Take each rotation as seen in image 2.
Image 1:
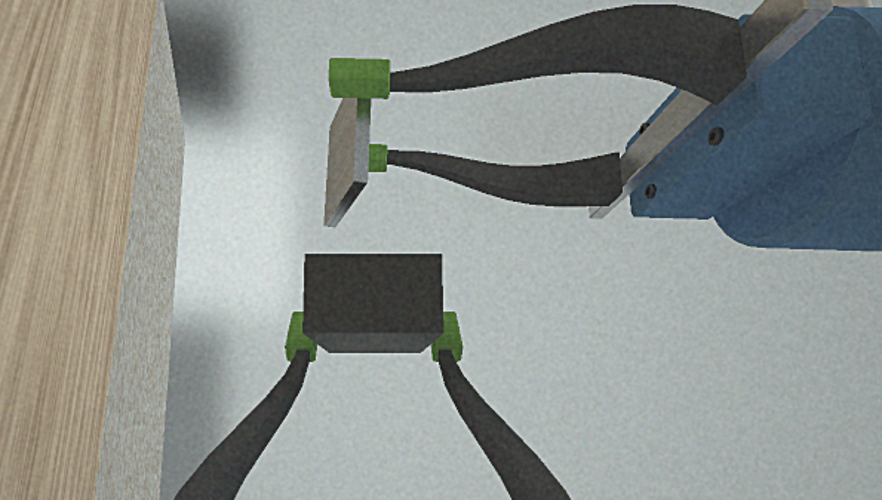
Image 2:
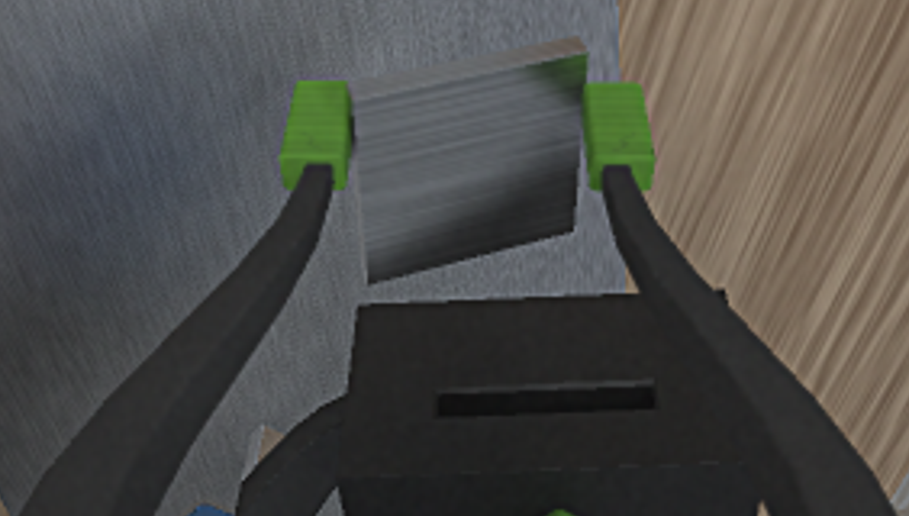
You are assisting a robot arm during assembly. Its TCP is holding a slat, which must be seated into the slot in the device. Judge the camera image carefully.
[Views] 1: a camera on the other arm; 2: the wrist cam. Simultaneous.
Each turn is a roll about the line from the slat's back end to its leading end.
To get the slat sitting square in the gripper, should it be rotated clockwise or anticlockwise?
clockwise
